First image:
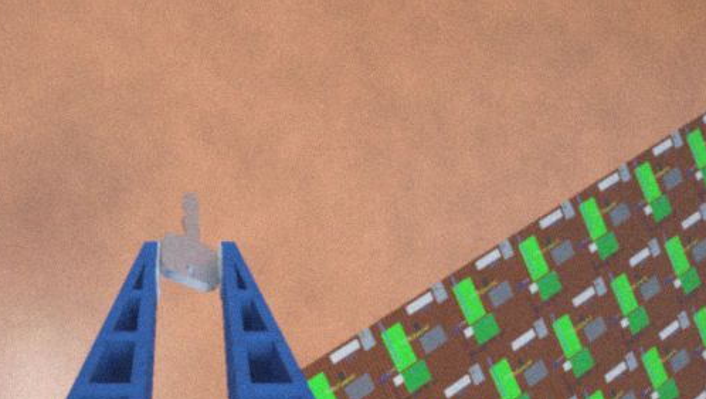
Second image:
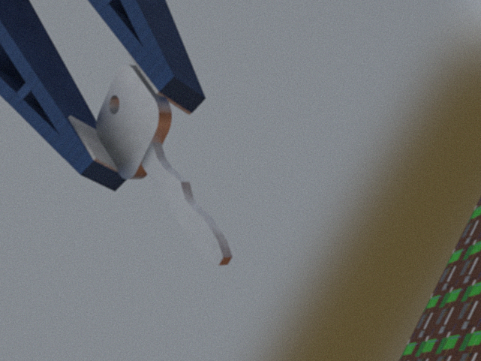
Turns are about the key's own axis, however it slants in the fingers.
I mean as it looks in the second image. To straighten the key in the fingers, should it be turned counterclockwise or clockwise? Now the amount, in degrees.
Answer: Clockwise, 24°
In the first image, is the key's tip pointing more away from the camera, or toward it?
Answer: Away
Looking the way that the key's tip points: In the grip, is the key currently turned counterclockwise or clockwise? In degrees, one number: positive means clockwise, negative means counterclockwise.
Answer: 24
